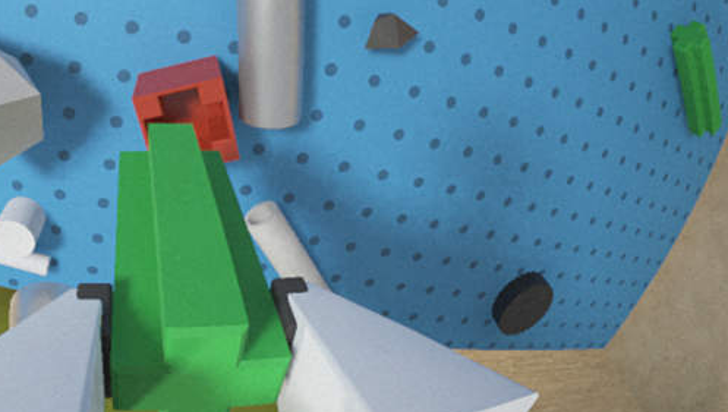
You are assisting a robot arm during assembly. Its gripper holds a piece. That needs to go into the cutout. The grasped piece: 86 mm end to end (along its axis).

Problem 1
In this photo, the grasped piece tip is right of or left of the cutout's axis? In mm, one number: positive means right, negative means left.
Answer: -6.5

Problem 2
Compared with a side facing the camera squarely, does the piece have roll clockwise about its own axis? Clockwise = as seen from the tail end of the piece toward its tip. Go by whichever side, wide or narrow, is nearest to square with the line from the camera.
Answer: Yes

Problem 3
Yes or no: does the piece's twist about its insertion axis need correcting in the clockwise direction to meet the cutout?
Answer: No

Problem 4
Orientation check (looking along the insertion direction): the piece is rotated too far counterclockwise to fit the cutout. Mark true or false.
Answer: False

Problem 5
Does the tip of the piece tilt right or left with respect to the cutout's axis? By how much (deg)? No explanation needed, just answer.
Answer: Left, 6°

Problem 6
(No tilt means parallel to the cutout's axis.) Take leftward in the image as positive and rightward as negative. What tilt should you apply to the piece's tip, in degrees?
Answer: -6°

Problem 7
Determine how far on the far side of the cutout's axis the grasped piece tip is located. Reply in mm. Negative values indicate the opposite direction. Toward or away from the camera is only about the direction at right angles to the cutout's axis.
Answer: -13.1

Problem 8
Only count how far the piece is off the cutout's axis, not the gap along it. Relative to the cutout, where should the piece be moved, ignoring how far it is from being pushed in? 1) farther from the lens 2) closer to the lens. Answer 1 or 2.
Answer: 1

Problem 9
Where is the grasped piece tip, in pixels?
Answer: [168, 167]

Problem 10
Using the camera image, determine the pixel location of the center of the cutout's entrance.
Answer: [187, 129]

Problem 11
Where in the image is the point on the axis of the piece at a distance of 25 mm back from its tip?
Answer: [175, 209]

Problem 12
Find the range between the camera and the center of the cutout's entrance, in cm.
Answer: 21.9 cm

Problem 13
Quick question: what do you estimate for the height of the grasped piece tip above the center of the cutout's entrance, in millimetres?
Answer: 60.9 mm

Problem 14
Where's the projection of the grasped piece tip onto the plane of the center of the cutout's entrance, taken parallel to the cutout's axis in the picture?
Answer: [172, 101]

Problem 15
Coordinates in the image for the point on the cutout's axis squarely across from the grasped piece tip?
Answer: [188, 203]

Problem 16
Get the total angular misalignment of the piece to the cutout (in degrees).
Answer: 6°
